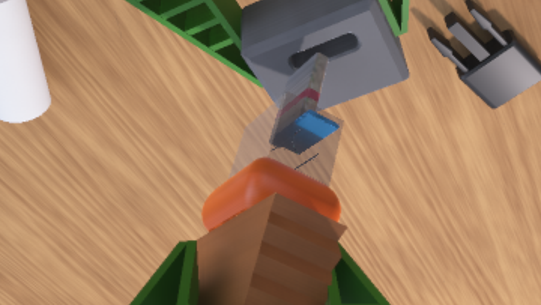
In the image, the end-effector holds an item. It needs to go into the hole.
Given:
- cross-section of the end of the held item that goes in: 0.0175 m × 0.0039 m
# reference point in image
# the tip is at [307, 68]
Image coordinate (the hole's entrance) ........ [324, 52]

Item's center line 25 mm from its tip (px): [285, 146]
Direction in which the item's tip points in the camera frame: [0.26, -0.80, 0.55]
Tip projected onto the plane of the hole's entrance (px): [306, 58]
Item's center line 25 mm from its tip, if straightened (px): [314, 136]
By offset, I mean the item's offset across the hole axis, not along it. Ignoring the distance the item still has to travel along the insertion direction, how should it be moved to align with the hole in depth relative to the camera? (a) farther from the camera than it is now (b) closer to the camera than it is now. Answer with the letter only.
b
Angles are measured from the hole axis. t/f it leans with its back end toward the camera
false
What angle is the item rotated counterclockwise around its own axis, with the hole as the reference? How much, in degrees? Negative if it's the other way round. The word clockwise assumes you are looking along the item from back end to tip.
34
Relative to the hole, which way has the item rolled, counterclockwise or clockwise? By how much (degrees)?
Counterclockwise, 34°
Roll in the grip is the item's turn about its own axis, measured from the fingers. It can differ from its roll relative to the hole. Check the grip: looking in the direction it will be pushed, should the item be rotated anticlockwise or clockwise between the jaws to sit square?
It should be rotated anticlockwise between the jaws.
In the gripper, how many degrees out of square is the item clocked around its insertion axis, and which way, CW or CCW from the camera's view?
27° CW
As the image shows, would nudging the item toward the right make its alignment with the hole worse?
No
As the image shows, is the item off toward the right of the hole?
No
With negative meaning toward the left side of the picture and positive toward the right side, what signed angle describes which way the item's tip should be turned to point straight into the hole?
-17°
